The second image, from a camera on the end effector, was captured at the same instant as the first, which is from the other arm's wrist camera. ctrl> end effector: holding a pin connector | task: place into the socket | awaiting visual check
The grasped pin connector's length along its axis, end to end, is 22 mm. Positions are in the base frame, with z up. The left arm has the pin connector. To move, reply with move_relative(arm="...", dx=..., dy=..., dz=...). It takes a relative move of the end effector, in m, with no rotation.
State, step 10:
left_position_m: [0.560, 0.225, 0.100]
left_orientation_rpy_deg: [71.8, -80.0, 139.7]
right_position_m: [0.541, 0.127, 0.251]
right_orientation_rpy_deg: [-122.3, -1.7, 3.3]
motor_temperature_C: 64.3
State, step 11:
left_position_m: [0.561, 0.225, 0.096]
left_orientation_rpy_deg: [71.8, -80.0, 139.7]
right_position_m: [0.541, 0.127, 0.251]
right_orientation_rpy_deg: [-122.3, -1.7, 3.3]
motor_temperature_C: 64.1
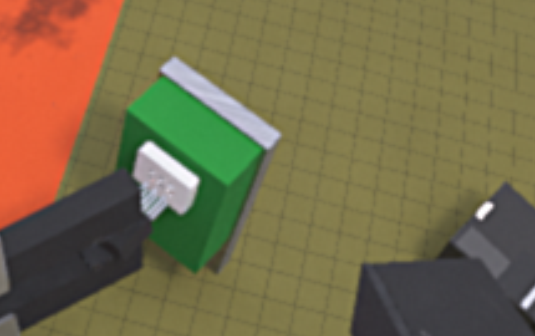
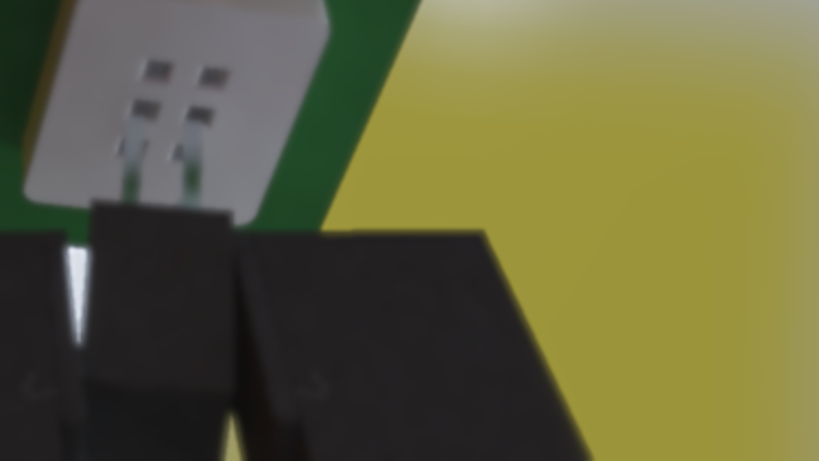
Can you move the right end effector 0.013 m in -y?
move_relative(arm="right", dx=0.000, dy=-0.013, dz=0.000)
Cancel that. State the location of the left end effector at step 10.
[0.560, 0.225, 0.100]
